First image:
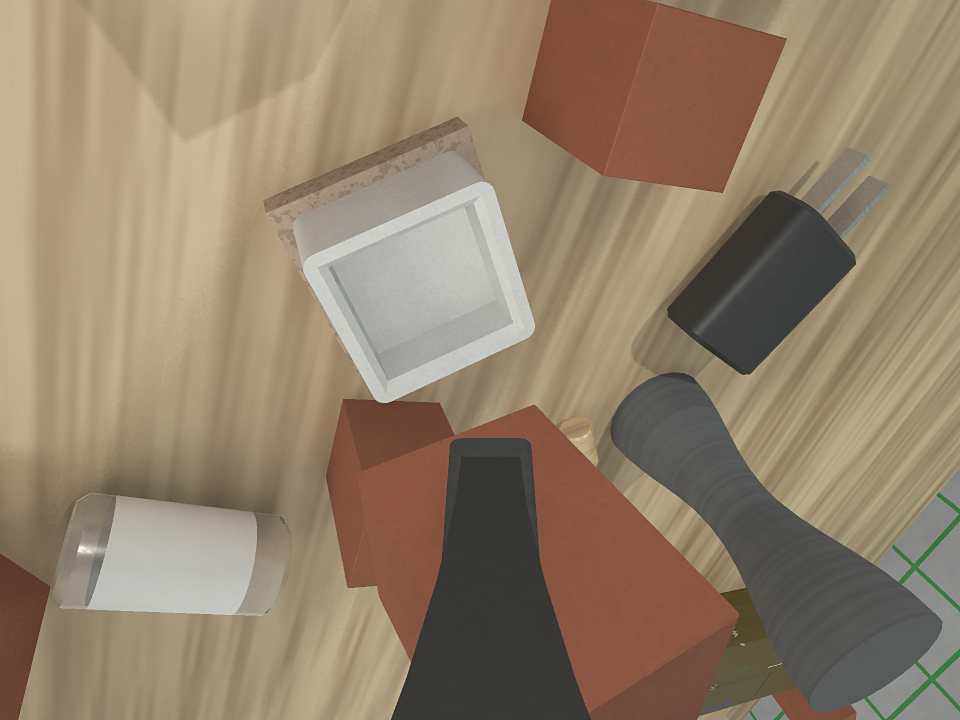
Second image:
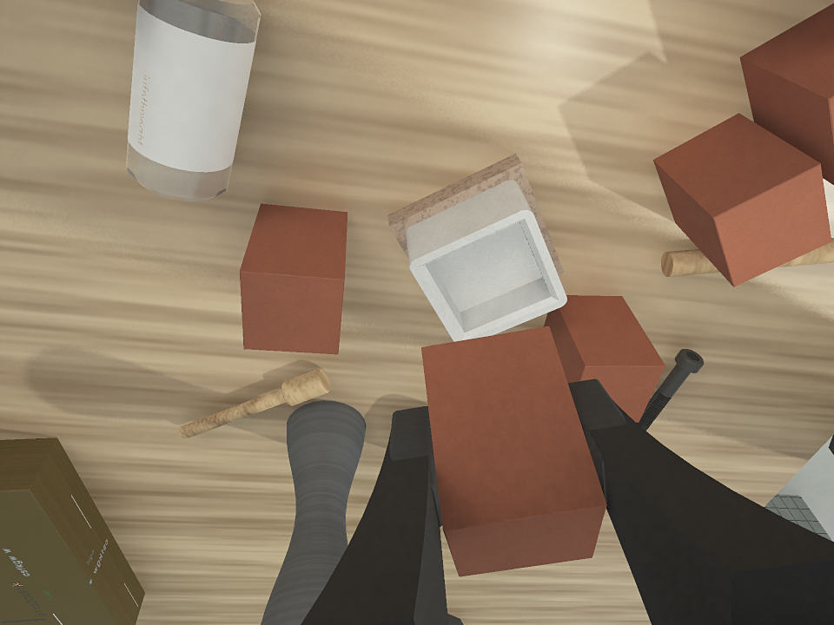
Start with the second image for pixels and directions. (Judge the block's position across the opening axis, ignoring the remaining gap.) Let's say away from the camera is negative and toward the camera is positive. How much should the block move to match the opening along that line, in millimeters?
-9.1 mm
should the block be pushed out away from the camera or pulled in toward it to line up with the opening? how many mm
pushed out away from the camera, 9.1 mm
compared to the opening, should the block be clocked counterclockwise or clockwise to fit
counterclockwise
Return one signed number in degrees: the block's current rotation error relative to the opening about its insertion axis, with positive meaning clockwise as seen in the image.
16
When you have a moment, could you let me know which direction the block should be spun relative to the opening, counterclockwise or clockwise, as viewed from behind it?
Counterclockwise
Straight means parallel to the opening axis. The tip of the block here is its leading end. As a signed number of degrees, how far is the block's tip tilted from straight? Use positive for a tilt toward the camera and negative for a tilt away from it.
+10°
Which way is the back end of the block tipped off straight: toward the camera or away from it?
The back end is tipped away from the camera.
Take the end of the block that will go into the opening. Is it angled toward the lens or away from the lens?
Toward the lens
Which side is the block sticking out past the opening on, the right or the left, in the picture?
left
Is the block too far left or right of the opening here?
left
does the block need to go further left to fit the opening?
no
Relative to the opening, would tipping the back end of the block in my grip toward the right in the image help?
Yes
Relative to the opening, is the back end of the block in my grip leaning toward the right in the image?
No
